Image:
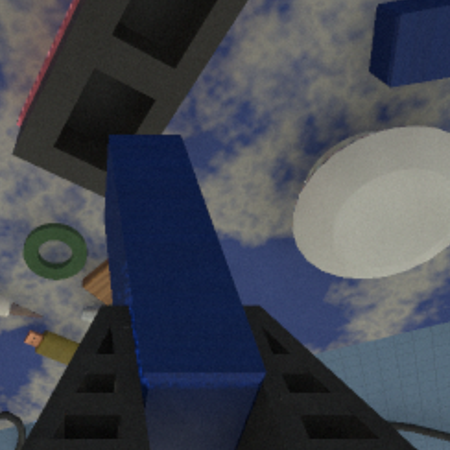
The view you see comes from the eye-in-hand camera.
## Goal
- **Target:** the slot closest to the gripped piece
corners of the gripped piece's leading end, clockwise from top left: (112,136), (175,136), (164,213), (107,213)
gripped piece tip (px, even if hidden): (139,177)
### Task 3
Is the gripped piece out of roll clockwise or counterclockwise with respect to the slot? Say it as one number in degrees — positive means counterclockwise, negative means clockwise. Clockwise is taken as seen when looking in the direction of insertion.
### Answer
26
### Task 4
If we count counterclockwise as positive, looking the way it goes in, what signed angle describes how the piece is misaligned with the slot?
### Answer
26°
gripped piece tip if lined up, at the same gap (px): (104,194)
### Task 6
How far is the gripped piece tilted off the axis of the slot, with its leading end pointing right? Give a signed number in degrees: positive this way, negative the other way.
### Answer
-2
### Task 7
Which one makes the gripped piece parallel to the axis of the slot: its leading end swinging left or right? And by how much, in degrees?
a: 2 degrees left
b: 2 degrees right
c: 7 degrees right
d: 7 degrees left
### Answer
b
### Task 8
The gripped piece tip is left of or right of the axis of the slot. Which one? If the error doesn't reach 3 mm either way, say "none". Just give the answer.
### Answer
right
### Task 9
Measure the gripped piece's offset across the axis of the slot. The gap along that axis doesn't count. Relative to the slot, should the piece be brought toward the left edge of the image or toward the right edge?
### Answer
It should be brought toward the left edge.
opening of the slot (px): (102,124)
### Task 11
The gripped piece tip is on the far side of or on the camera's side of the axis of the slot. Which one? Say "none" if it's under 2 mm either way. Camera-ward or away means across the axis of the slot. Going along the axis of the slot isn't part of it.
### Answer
camera's side
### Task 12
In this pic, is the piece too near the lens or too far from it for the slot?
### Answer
Too near
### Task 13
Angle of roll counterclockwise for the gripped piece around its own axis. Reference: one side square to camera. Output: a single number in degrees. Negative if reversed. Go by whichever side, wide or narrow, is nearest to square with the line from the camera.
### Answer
-15
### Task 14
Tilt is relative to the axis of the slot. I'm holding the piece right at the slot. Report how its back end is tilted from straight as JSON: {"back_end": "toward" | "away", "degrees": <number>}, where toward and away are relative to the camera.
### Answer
{"back_end": "away", "degrees": 5}
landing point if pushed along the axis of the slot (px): (130,109)
